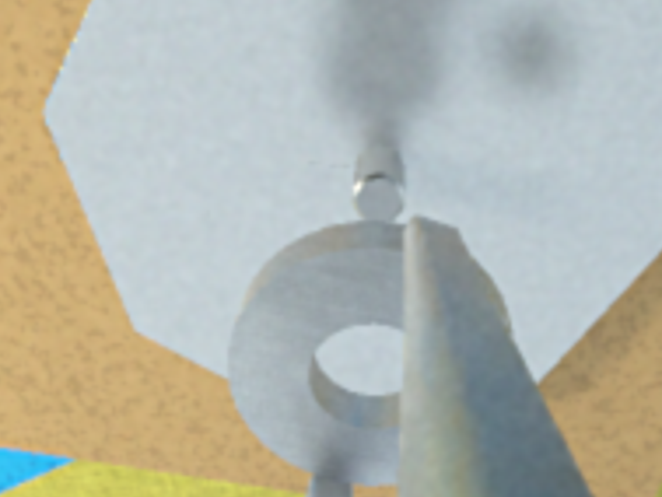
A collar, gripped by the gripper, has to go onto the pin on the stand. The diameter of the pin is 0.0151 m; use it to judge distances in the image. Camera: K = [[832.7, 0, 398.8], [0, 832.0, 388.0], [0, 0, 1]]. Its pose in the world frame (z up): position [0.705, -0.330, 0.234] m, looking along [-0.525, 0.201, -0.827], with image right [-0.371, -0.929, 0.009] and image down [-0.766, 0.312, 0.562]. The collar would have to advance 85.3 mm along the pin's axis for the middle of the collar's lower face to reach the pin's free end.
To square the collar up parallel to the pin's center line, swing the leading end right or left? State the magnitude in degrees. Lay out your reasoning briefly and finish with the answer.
Leading end at (374, 346)
10 mm back along its center line: (372, 376)
If it were straight, that would be at (373, 374)
The difference has a component of 0.7 px left
At about 5.42 px/mm, that's 0.7 / 5.42 = 0.1 mm
Its tail end leans asin(0.1 / 10) = 1° that way, so its leading end points right
Answer: left, 1°
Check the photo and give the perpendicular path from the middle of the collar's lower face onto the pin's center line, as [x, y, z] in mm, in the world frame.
[-3.4, 1.6, 0.0]
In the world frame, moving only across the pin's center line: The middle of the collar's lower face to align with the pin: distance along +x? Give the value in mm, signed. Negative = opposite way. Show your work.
Move right ≈ 0.0 mm, along [-0.41, -0.91, 0.00]
Move to the far side ≈ 3.8 mm, along [-0.91, 0.41, 0.00]
x: 0.0 × -0.41 + 3.8 × -0.91 = -3.5 mm
Answer: -3.5
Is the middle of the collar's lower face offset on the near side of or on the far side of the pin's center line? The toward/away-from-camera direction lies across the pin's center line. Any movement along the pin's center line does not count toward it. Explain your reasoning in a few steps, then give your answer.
Leading end at (374, 346), pin at (378, 200)
Gap along the axis ≈ 85.3 mm
Pushed straight on, it lands at (379, 187)
Its miss has a component of 12.9 px to the near side
Scale that way ≈ 3.41 px/mm
Offset = 12.9 / 3.41 = 3.8 mm
Answer: near side
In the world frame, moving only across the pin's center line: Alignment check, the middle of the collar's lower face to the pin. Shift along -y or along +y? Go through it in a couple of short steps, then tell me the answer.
Move right ≈ 0.0 mm, along [-0.41, -0.91, 0.00]
Move to the far side ≈ 3.8 mm, along [-0.91, 0.41, 0.00]
y: 0.0 × -0.91 + 3.8 × 0.41 = 1.6 mm
Answer: +y
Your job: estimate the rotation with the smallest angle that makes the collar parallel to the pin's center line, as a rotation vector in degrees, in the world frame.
[2, 2, 0]
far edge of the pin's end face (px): (378, 221)
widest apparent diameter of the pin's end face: 45 px
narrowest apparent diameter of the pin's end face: 43 px
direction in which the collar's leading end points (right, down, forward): [0.01, -0.59, 0.81]
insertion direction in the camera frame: [-0.01, -0.56, 0.83]
